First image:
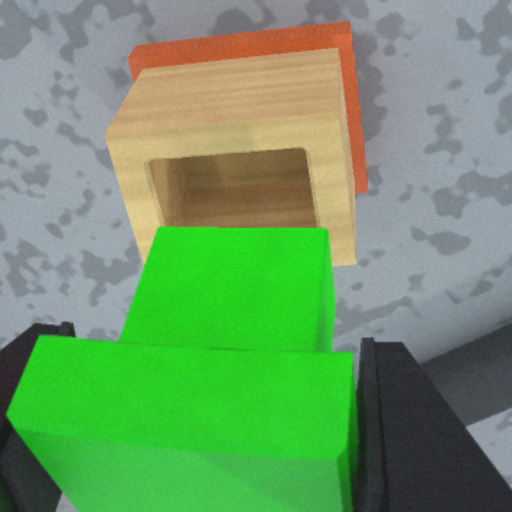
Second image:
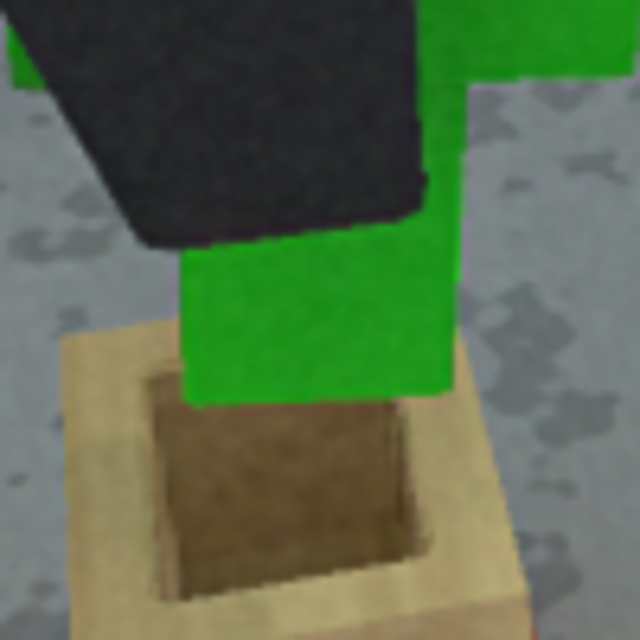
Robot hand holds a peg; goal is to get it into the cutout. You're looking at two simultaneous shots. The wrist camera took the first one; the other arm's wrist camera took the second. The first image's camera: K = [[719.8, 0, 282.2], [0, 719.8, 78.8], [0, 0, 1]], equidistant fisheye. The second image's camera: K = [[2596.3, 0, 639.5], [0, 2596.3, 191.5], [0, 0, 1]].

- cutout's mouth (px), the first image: (233, 203)
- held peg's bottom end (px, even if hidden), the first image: (249, 265)
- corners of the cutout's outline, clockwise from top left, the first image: (146, 162), (304, 149), (318, 240), (170, 250)
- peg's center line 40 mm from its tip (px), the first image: (203, 490)
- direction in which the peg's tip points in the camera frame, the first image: [0.11, -0.54, 0.84]
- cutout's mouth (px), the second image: (276, 455)
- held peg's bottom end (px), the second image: (308, 290)
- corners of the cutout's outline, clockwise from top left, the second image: (140, 369), (380, 328), (427, 550), (158, 599)
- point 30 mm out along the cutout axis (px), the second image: (217, 114)
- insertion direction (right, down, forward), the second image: [0.06, 0.83, 0.55]
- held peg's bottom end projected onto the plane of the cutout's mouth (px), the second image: (328, 418)
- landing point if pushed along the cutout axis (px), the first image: (256, 221)
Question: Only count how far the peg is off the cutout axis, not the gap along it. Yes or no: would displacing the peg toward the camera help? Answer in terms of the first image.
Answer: Yes
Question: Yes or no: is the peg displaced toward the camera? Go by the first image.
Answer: No
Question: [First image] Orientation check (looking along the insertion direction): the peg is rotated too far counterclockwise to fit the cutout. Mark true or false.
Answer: False
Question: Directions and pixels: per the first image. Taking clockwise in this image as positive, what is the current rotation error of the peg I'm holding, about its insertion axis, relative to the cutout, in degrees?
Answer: +3°
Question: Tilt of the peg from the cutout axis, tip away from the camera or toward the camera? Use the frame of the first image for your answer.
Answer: toward
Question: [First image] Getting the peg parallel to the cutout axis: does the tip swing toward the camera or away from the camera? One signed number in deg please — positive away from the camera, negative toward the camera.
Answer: 8
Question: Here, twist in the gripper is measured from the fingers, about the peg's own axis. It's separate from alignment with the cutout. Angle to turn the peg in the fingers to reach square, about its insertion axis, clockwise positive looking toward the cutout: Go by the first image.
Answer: +5°
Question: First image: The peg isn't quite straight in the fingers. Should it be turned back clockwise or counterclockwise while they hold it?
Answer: It should be turned back clockwise, 5 degrees.
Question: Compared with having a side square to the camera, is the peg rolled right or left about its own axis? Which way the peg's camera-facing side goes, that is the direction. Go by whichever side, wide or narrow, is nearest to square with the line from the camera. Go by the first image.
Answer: left
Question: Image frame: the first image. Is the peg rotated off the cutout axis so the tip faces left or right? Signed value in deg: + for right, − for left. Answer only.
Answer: 1
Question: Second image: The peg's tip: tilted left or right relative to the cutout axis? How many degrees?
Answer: left, 7°
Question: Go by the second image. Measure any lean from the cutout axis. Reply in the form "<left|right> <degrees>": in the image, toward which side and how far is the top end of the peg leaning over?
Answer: right 7
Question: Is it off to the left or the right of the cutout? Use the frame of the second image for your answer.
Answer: right
